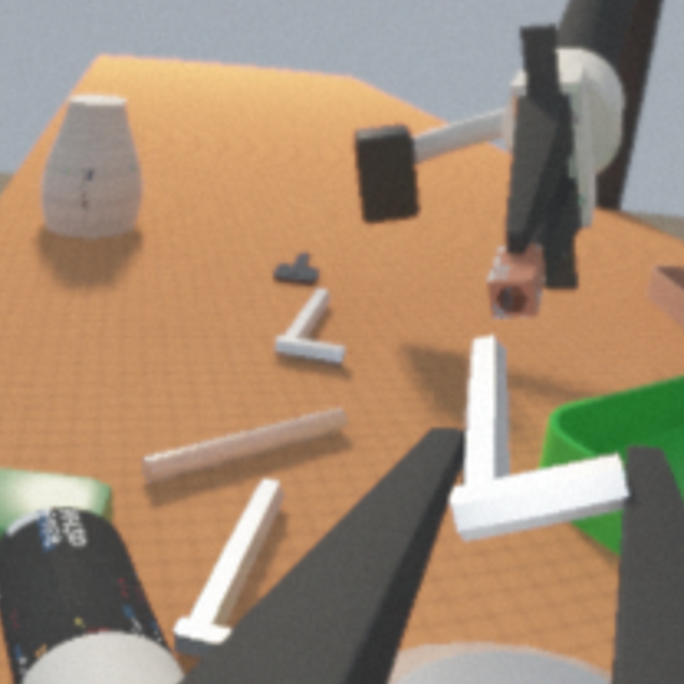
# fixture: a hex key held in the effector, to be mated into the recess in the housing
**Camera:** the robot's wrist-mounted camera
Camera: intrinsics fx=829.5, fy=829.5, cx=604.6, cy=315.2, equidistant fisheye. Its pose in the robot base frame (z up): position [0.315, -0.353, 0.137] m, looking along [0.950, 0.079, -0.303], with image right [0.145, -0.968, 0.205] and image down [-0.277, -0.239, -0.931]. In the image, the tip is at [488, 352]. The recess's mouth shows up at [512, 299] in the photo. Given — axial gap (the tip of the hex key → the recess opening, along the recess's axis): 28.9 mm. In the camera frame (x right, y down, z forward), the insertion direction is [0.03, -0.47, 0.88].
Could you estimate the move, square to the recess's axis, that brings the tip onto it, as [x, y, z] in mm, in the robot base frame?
[0.4, -2.0, -0.4]
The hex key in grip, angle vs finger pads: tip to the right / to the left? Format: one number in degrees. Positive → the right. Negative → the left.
-10
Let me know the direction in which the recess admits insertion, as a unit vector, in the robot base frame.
[0.97, 0.15, 0.18]
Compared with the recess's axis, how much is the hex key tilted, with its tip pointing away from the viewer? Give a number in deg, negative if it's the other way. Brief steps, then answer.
If it were straight, the hex key would be seen about 32° from end-on
It's seen about 23° from end-on
Its tail end leans 32 - 23 = 9° toward the viewer, so its tip points away from the viewer
=> +9
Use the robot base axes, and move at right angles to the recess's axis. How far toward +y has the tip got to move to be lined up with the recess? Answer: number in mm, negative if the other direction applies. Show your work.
Move to the right ≈ 2.1 mm, along [0.17, -0.98, -0.10]
Move away from the viewer ≈ 0.2 mm, along [0.16, 0.13, -0.98]
y: 2.1 × -0.98 + 0.2 × 0.13 = -2.0 mm
=> -2.0
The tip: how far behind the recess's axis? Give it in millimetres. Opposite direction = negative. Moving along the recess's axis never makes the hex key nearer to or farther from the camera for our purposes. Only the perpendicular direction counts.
-0.2
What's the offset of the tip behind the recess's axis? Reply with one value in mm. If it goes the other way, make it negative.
-0.2
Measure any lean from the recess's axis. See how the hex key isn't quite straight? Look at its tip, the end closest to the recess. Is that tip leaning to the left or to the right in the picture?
Left
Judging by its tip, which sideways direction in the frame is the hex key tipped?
Left
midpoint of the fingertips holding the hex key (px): [546, 448]
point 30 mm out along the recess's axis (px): [495, 358]
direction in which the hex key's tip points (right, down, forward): [-0.12, -0.35, 0.93]
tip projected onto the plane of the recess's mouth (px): [504, 296]
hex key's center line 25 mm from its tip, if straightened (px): [470, 413]
